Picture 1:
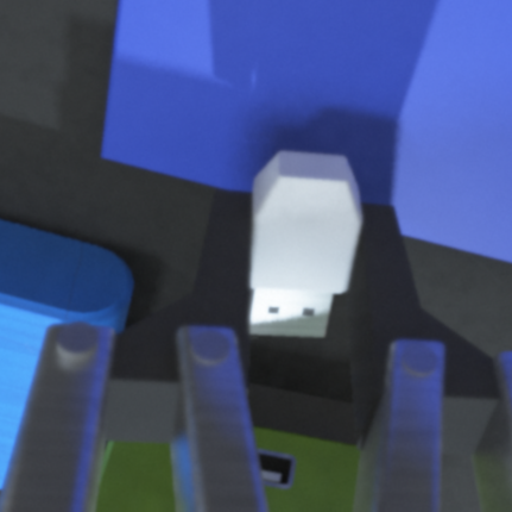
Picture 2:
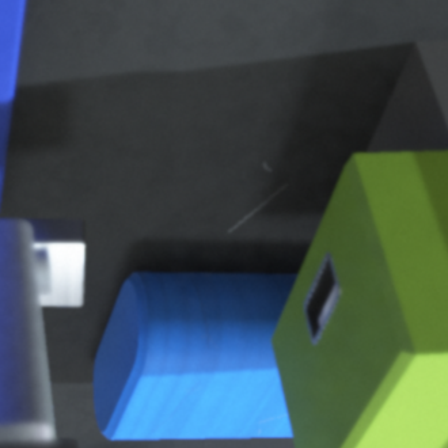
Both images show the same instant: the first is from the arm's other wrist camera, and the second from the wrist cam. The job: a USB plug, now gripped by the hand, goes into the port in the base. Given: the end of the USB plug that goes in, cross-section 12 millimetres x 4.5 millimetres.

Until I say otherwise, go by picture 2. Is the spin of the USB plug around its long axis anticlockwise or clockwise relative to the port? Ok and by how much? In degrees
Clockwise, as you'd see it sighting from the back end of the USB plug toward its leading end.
10° anticlockwise

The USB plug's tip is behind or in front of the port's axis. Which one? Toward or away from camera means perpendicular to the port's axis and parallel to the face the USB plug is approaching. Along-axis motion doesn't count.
behind

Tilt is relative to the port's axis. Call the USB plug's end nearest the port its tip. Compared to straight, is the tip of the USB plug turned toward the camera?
Yes

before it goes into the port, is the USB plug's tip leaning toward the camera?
yes
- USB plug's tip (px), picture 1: (286,325)
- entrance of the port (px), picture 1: (254,465)
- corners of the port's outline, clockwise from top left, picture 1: (221,445), (292,459), (287,485), (214,471)
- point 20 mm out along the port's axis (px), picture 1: (270,398)
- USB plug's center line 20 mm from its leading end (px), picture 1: (302,230)
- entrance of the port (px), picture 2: (321,299)
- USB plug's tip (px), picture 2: (83,263)
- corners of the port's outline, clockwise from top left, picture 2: (329,255), (338,290), (313,341), (305,307)
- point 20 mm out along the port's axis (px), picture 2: (166,306)
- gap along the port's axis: 29.8 mm
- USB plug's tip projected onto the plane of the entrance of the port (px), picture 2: (308,254)
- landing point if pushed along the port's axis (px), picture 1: (260,430)

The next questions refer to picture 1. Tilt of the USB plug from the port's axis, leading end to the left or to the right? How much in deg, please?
3° right

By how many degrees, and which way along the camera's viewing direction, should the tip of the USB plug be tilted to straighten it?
5° away from the camera

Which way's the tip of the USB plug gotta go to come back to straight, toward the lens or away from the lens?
Away
